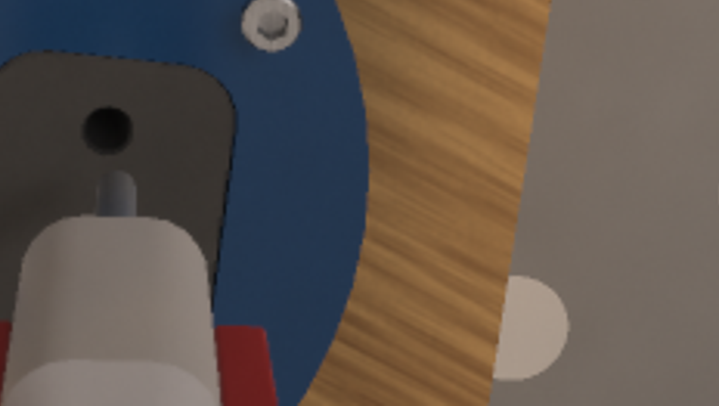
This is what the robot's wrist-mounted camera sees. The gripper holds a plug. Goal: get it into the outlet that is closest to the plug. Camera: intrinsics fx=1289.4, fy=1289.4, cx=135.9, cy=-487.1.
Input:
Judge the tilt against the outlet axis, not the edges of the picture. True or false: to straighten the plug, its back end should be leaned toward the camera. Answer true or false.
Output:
false

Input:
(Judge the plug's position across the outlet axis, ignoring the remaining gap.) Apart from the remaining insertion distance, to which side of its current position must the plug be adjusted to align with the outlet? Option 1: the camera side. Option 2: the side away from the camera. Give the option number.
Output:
1

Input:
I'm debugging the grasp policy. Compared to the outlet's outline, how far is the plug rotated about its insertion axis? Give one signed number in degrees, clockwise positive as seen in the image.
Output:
-5°

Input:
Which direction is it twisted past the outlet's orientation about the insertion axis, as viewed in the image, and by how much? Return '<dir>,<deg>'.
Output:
counterclockwise,5

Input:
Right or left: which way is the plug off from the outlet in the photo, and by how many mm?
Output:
Right, 2 mm

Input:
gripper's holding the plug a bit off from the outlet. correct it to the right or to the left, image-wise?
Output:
to the left
